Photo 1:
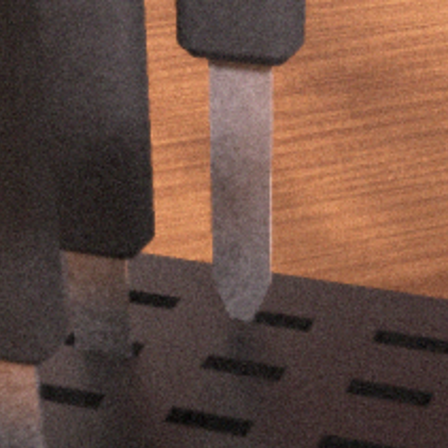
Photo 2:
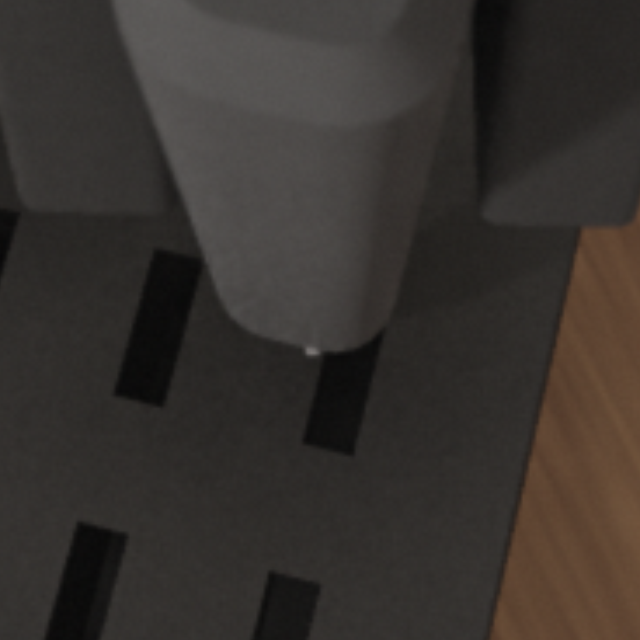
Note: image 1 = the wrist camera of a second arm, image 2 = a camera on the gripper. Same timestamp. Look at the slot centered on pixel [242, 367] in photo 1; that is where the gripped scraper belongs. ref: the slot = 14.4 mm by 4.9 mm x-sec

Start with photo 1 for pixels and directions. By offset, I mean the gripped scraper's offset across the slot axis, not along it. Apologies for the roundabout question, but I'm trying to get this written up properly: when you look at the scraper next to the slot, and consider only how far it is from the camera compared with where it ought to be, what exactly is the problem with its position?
It's too far from the camera
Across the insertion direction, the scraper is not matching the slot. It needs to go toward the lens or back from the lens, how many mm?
Toward the lens, 15.6 mm.
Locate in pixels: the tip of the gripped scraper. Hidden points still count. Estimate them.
x=241, y=319
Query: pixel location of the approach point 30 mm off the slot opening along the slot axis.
x=242, y=201
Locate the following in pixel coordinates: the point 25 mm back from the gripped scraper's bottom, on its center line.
x=241, y=186
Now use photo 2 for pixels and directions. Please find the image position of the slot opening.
x=159, y=326
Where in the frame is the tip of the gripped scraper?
x=326, y=311
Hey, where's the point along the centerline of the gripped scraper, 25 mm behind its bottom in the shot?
x=327, y=262
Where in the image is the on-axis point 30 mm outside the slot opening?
x=122, y=270
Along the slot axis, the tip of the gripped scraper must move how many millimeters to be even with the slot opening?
0.8 mm
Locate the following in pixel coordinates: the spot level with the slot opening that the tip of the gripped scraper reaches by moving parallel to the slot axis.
x=326, y=312
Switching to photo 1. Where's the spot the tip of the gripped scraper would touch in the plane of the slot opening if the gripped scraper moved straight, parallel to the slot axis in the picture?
x=241, y=323
